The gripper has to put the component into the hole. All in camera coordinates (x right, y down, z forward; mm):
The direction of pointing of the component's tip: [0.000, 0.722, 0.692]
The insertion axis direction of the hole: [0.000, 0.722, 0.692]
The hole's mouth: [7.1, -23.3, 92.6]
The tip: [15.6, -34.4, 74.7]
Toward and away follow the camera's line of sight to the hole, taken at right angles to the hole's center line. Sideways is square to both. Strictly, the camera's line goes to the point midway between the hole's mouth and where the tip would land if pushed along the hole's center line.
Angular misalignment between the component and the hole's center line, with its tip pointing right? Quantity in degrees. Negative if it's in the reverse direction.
0.0

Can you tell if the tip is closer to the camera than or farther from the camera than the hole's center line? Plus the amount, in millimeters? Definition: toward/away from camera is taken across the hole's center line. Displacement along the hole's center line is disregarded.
Closer, 4.0 mm

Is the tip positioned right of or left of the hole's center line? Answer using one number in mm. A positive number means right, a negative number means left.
9.2
